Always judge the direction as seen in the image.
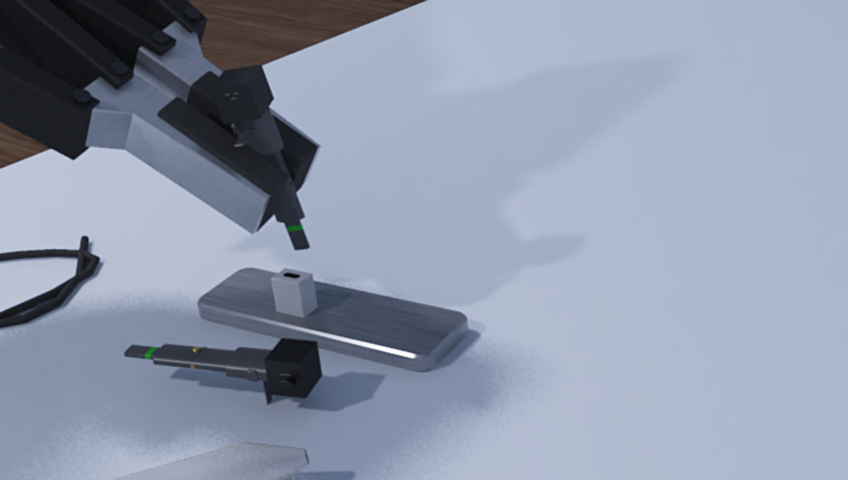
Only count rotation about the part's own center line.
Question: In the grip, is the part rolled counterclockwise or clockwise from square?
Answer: Counterclockwise
